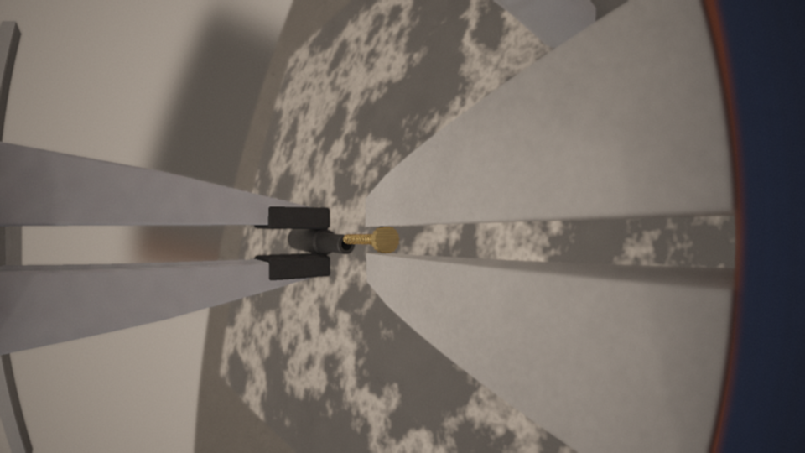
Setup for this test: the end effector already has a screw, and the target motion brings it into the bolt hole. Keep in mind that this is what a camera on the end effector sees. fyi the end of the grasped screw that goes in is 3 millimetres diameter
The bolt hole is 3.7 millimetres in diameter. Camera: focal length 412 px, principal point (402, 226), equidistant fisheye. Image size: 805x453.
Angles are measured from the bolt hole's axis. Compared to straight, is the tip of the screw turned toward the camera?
No
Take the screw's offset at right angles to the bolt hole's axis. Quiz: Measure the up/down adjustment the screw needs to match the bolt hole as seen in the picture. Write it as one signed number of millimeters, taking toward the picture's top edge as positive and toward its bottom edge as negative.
-2 mm
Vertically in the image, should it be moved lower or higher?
Lower
